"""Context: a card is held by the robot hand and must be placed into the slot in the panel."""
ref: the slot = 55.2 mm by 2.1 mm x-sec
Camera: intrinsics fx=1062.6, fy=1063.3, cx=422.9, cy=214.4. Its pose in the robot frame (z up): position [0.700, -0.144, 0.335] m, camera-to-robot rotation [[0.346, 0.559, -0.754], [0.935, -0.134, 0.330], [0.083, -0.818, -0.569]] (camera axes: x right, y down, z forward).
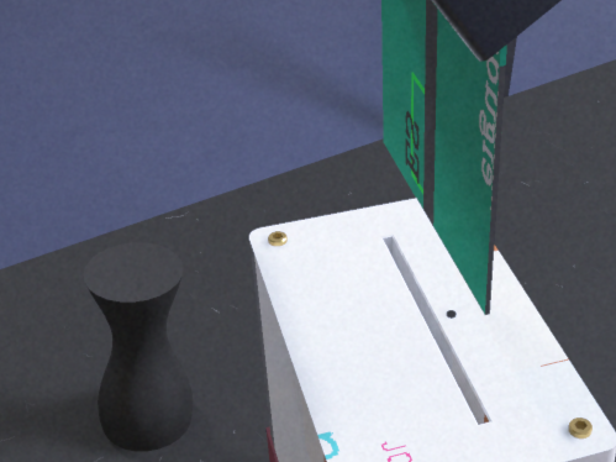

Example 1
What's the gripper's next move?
It's lined up and straight, so guide it straight in.

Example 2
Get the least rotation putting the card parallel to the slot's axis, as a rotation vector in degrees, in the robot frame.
[0, 0, 0]

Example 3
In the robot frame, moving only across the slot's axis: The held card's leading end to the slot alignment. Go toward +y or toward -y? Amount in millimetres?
+y, 0.3 mm

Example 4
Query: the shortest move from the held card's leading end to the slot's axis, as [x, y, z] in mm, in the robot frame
[0.0, 0.3, 0.0]
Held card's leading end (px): (431, 219)
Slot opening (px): (430, 319)
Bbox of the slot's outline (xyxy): [382, 235, 489, 422]
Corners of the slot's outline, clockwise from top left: (382, 237), (392, 235), (489, 419), (477, 422)
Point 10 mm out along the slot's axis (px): (431, 279)
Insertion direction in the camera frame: [-0.01, 0.81, 0.59]
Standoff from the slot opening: 23.8 mm
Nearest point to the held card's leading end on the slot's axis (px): (432, 219)
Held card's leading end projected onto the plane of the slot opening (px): (429, 319)
